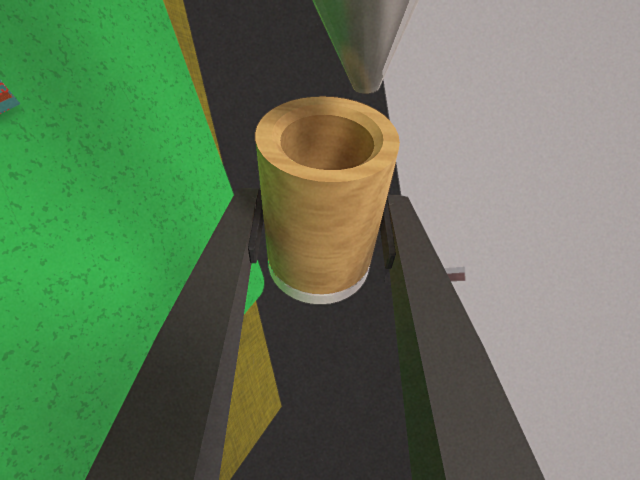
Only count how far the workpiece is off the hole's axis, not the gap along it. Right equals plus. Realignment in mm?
-8 mm

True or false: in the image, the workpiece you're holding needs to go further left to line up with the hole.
True

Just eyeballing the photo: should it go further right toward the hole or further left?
It should go further left.

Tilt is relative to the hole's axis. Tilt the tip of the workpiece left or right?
Left

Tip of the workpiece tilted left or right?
Right

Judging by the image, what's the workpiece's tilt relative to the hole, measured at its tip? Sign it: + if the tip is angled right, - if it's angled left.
8°

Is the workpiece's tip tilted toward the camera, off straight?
Yes.

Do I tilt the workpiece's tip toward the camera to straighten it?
No.
